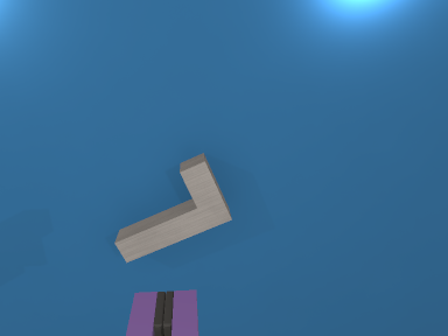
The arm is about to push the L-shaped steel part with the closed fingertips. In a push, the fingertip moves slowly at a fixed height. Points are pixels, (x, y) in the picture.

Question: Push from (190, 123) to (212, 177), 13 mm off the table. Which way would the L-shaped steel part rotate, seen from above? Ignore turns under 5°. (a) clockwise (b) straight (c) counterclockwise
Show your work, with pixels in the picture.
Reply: In the picture, it goes mostly down.
The center of mass is at (179, 214).
The push's line passes right of the center of mass.
Pushing down, right of the center of mass, turns it clockwise.
Answer: a
